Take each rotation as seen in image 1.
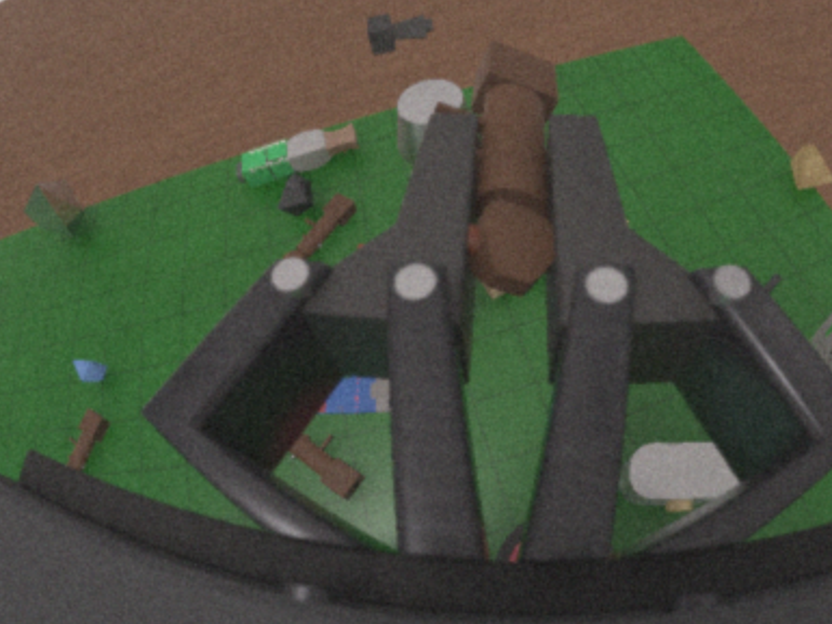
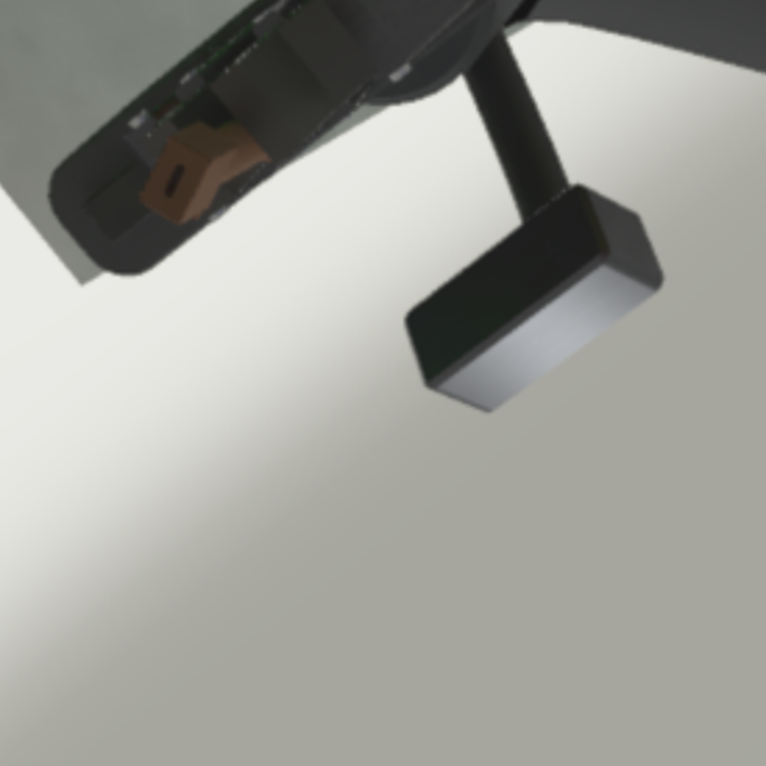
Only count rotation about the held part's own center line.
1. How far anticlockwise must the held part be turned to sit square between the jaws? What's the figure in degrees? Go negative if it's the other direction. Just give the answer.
23.0
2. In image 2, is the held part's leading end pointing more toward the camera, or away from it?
Toward
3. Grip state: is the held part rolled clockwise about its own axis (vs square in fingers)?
Yes
